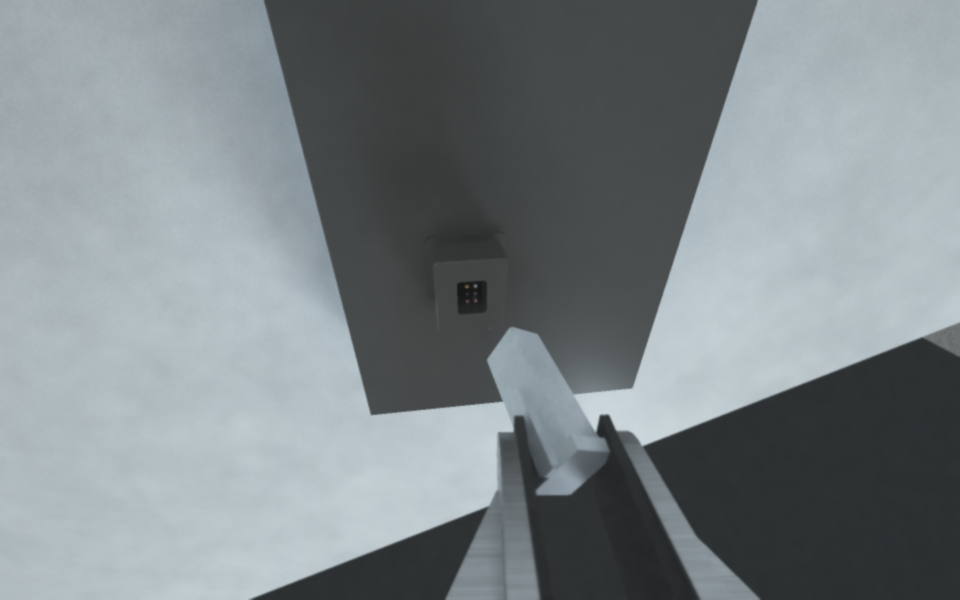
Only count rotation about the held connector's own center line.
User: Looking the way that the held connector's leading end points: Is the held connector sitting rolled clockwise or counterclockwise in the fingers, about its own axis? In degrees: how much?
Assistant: Clockwise, 30.6°
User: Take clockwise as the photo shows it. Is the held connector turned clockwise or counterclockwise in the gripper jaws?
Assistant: Clockwise
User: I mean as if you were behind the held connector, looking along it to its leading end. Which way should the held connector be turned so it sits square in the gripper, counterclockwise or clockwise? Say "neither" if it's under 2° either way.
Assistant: Counterclockwise
